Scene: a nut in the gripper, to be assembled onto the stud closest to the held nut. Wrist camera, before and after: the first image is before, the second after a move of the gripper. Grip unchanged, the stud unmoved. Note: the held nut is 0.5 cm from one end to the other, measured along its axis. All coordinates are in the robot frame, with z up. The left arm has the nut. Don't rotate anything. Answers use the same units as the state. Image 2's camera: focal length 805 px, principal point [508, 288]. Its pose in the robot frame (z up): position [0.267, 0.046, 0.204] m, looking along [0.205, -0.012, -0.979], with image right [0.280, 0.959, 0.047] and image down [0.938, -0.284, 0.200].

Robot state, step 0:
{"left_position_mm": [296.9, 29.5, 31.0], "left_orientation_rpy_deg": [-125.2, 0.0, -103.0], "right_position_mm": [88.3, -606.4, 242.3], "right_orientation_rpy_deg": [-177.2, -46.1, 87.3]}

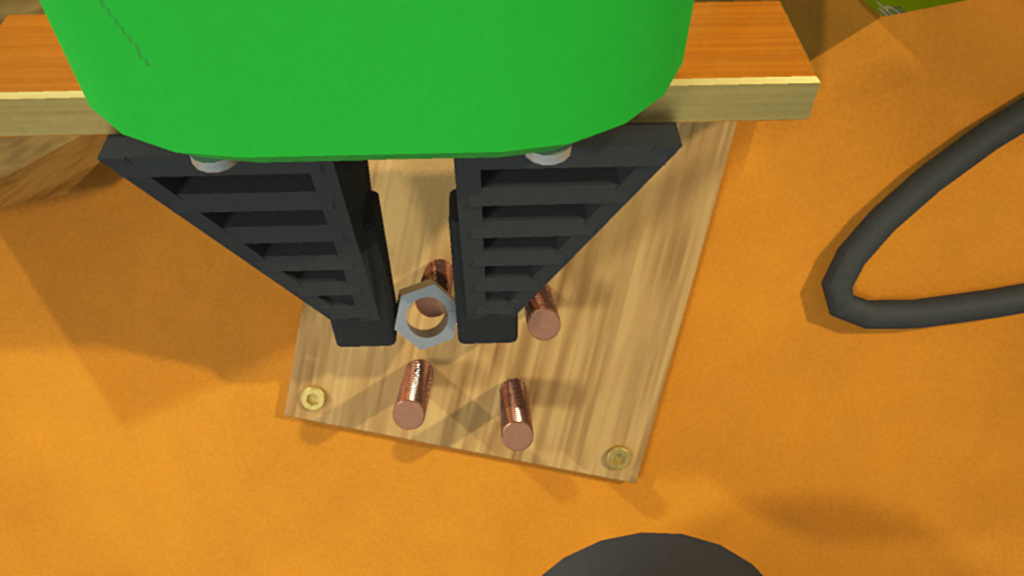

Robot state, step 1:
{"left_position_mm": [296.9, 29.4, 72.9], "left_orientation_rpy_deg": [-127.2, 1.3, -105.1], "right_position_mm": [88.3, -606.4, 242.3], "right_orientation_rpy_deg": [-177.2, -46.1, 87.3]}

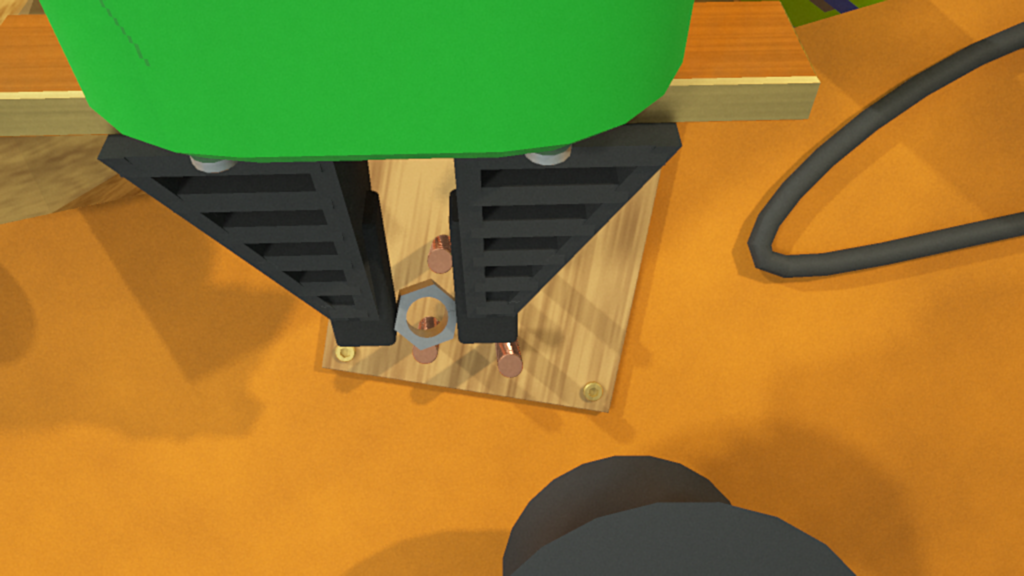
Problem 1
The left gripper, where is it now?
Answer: [296.9, 29.4, 72.9]
